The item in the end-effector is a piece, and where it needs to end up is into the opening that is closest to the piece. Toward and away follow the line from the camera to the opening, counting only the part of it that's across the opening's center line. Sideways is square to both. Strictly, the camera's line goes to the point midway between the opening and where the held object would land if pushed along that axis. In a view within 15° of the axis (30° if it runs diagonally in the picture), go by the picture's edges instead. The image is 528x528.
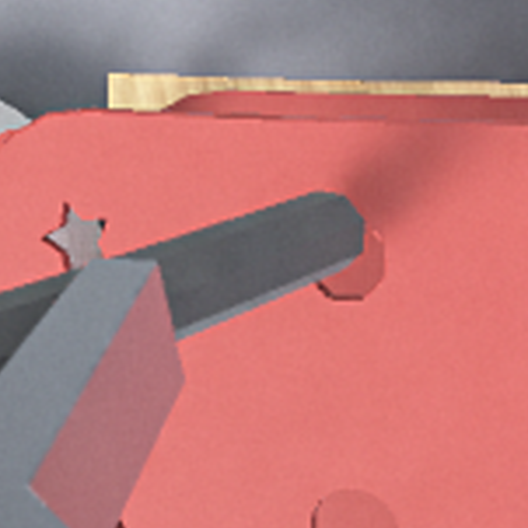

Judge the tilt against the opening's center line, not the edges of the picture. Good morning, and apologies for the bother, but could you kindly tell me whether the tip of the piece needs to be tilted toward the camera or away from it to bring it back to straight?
Away
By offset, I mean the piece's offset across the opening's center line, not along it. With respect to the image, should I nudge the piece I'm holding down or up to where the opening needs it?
down
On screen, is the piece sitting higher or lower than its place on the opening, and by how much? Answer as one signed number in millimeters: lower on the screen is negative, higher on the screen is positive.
+3.2 mm
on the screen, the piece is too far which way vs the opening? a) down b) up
b
